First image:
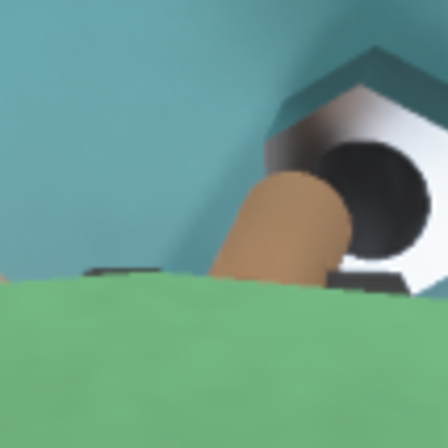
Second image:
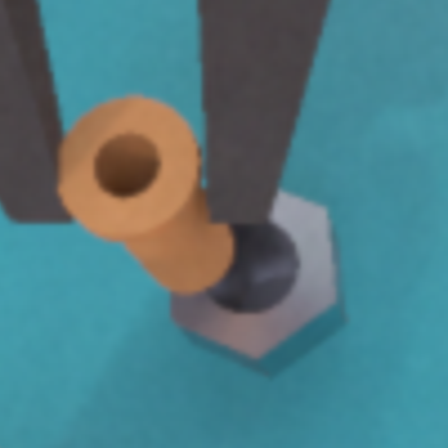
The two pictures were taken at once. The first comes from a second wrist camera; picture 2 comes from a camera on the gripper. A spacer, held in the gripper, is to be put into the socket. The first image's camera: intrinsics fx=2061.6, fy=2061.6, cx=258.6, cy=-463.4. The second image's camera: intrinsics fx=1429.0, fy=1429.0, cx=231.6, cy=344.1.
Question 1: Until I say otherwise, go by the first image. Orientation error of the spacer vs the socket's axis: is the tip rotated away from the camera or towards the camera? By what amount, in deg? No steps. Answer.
0 degrees

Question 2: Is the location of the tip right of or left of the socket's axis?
Left

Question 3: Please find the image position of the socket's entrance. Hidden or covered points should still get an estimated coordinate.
x=368, y=200

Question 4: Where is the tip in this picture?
x=295, y=226

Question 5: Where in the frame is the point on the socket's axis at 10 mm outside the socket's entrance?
x=349, y=253

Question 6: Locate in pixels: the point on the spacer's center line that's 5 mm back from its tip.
x=283, y=254

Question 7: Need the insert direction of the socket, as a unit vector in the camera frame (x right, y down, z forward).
[0.19, -0.09, 0.98]

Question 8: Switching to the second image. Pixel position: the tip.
x=188, y=248

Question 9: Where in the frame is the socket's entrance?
x=249, y=265

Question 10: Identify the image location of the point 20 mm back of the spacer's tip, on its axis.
x=137, y=179

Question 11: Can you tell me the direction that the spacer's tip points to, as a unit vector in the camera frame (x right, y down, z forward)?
[0.18, 0.23, 0.96]

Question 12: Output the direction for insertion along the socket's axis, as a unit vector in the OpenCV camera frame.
[0.18, 0.23, 0.96]

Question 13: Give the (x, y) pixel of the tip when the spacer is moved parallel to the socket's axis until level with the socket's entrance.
x=201, y=267

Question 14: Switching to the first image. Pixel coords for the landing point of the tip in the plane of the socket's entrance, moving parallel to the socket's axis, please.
x=308, y=194
